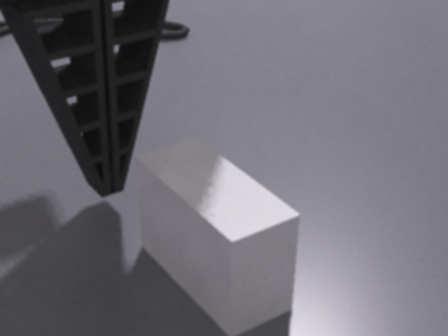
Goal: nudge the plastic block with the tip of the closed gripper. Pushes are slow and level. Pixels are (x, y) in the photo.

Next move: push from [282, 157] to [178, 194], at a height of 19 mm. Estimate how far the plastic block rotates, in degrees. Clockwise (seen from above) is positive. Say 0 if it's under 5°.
-30
